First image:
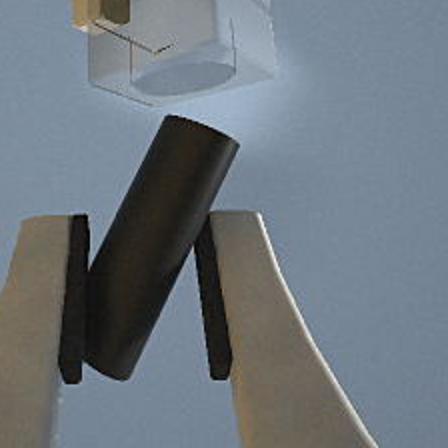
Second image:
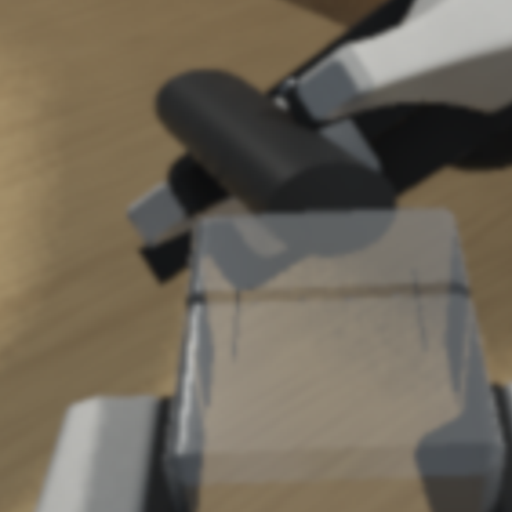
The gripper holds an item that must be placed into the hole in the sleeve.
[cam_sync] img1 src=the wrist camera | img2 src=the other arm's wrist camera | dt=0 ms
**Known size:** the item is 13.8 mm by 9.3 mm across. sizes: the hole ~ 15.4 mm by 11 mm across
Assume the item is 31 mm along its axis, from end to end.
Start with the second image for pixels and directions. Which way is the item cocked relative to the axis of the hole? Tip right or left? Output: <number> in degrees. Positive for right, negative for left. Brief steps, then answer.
Tip at [334, 210]
30 mm back along its center line: [212, 110]
If it were straight, that would be at [325, 44]
The difference has a component of 116.4 px left
At about 8.58 px/mm, that's 116.4 / 8.58 = 13.6 mm
Its rear end leans asin(13.6 / 30) = 27° that way, so its tip points right
Answer: 27
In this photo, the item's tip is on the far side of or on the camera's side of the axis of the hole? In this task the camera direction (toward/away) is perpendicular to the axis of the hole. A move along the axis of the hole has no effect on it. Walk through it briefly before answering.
The second image: tip at [334, 210], hole at [326, 282]
The first image: tip at [200, 130], hole at [181, 80]
Let g be the gap along the axis, d the offset away from the second image's camera, and s the offset to the right in the second image
s ≈ 1.0 mm
In the second image it looks 6.4 mm out along the axis: 0.7 g - 0.71 d + 0.01 s = 6.4
In the first image it looks 6.9 mm out along the axis: 0.94 g - 0.29 d - 0.18 s = 6.9
Solving: g = 6.8 mm, d = -2.3 mm
Answer: camera's side
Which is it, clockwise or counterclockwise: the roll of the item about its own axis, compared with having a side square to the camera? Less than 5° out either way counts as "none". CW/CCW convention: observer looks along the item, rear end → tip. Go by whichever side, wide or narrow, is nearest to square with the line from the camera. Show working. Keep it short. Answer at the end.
Across its tip, its midline runs from [321, 256] to [348, 163]
Square to the camera, that would run from [302, 250] to [367, 171]
So it's rolled about 29° clockwise
Answer: clockwise
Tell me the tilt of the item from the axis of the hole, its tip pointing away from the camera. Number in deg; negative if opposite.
-12
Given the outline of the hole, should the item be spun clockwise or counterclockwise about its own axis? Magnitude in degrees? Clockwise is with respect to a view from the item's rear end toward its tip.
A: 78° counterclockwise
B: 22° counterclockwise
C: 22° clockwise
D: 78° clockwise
C
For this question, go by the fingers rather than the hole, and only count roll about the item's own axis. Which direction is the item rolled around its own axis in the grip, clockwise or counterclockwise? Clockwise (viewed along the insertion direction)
clockwise
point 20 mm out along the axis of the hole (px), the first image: [190, 231]
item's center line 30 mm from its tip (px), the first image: [98, 340]
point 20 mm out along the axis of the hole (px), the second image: [321, 146]
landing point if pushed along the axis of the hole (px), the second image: [337, 262]
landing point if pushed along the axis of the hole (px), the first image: [197, 83]
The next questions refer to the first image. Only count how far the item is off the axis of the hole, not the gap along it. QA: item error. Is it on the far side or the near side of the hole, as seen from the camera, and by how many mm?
Far side, 1.5 mm
